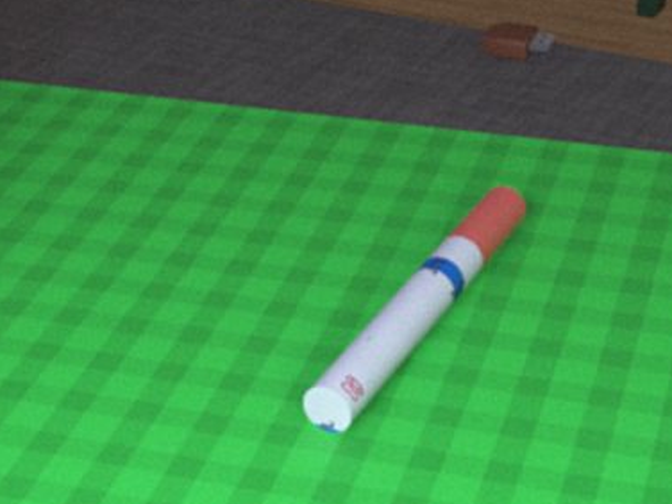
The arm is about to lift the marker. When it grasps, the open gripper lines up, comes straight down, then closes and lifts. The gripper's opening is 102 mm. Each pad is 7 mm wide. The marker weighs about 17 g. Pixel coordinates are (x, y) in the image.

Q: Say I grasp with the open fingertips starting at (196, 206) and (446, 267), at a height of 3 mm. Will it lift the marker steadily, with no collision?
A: No.
